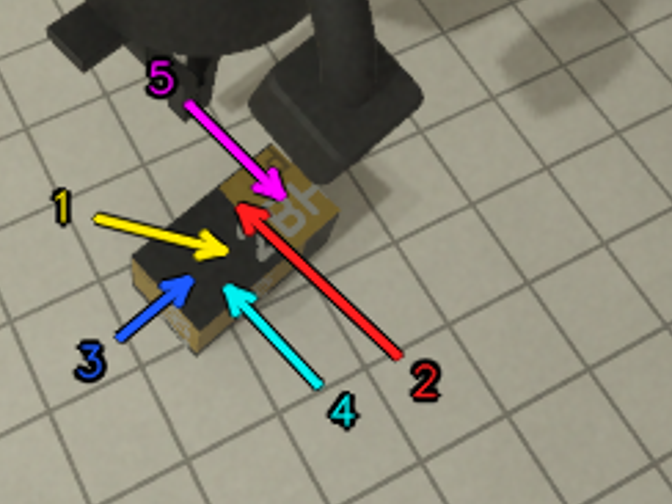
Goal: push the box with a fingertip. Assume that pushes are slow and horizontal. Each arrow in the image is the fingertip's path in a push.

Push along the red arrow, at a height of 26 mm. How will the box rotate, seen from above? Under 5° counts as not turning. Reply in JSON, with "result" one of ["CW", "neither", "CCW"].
{"result": "CCW"}
